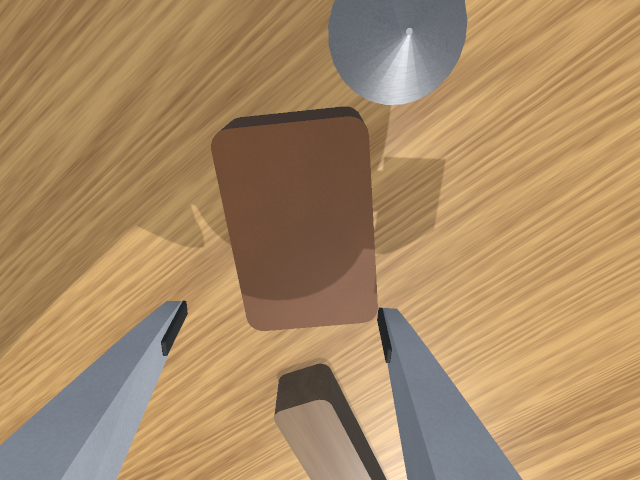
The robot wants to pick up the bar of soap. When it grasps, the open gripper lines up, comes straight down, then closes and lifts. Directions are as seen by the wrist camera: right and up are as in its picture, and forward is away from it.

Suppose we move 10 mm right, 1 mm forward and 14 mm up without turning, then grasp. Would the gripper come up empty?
Yes

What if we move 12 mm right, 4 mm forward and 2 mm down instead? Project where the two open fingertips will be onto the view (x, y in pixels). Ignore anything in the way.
(224, 311) and (408, 317)

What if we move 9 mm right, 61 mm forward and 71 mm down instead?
(243, 430) and (378, 434)

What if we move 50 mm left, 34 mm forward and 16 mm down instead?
(96, 332) and (253, 337)

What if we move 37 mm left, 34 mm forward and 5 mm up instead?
(126, 283) and (281, 288)

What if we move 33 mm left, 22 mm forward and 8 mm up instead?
(124, 279) and (291, 285)

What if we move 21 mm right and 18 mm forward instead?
(254, 300) and (424, 305)
